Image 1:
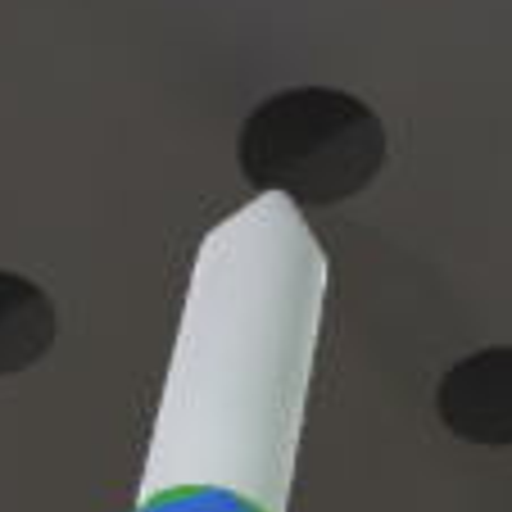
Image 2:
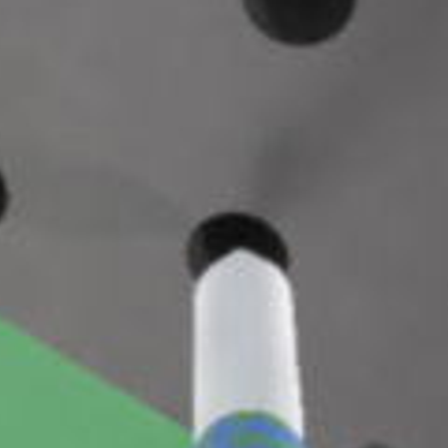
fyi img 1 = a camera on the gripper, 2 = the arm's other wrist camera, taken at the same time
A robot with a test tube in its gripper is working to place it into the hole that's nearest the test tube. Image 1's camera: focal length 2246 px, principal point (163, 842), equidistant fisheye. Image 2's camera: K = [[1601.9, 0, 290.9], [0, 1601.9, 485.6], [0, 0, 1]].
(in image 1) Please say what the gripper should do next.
Tilt the test tube's back end 9° right and 3° to the far side, pivoting on its leading end. Shift the test tube 4 mm right and 1 mm to the near side. Then push it straight in.

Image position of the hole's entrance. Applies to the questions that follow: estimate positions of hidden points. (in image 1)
(311, 147)

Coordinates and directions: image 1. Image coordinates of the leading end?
(276, 203)

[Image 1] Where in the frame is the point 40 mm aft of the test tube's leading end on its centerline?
(216, 485)

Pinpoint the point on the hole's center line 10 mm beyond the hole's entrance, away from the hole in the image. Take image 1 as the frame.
(318, 210)

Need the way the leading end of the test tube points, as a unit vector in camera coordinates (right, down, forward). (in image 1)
[0.16, -0.77, 0.62]

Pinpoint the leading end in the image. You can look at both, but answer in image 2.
(241, 260)

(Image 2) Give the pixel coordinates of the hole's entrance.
(237, 257)

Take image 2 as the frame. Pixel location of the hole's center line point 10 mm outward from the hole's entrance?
(227, 298)

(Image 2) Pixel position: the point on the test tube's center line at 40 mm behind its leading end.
(248, 424)

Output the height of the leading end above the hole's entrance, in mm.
7 mm

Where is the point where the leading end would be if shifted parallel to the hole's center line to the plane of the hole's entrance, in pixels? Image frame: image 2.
(247, 234)

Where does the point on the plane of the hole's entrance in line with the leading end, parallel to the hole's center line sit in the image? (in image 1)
(272, 161)

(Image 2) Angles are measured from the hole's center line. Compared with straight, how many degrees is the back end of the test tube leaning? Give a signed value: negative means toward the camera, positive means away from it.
-7°

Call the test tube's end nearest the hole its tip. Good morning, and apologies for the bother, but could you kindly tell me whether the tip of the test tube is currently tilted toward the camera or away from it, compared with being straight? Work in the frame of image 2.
Away
